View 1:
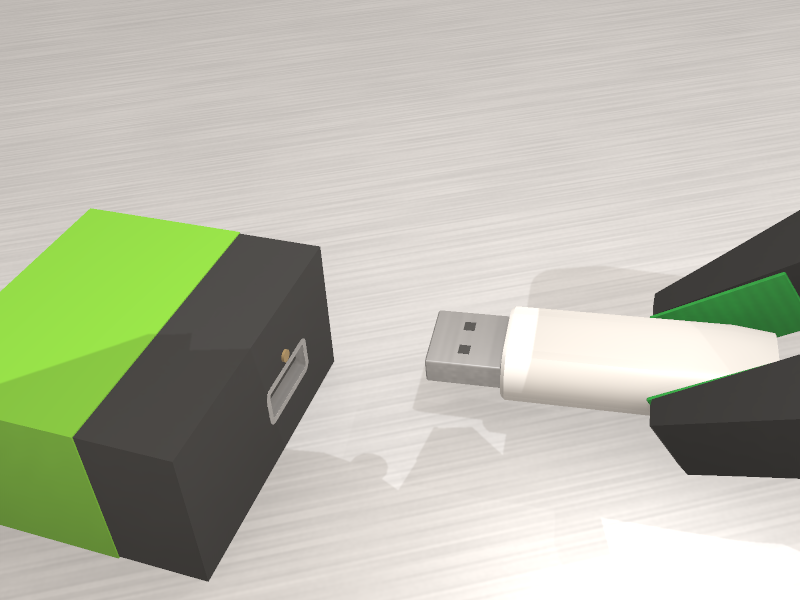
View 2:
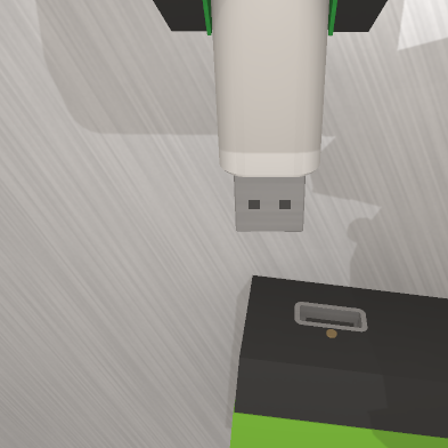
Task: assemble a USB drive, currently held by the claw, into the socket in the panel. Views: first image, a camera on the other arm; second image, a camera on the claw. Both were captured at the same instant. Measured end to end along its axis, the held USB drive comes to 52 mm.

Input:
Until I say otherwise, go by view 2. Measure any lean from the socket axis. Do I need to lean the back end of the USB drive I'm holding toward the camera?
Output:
No.
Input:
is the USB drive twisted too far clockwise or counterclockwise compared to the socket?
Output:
counterclockwise
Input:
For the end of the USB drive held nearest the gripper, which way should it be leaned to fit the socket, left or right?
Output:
right
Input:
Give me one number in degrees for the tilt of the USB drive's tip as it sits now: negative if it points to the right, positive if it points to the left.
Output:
-5°
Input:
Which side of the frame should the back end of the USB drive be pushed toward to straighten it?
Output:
Right
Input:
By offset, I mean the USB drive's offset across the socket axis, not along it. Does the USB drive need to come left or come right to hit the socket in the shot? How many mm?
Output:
Right, 14.1 mm
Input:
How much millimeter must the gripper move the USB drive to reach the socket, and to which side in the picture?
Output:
14.1 mm to the right
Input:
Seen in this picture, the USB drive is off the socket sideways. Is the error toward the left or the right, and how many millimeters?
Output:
Toward the left, 14.1 mm
